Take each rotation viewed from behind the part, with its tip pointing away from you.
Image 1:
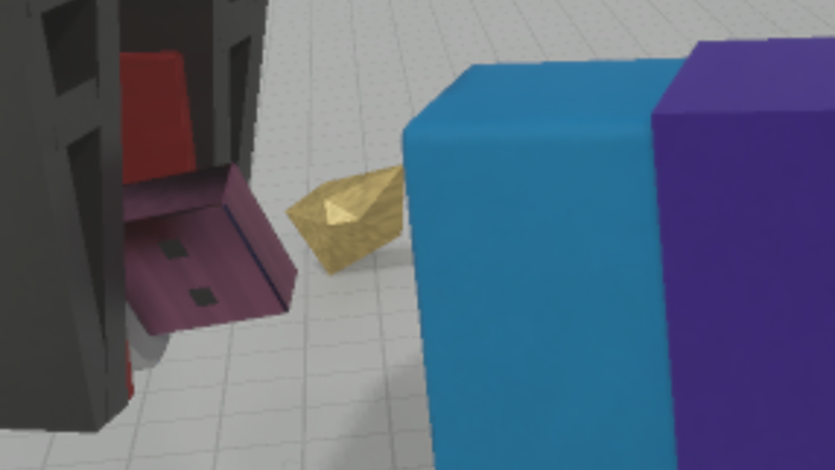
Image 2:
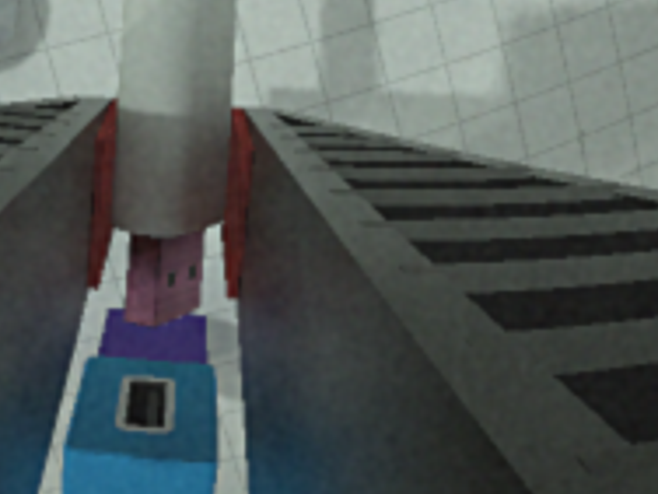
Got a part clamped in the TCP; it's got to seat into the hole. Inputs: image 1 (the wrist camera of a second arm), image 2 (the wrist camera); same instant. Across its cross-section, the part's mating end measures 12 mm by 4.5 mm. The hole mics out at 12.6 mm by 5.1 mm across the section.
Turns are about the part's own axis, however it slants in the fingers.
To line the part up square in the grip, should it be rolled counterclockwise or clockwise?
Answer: counterclockwise
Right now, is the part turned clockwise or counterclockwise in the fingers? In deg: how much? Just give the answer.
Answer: 28.3° clockwise
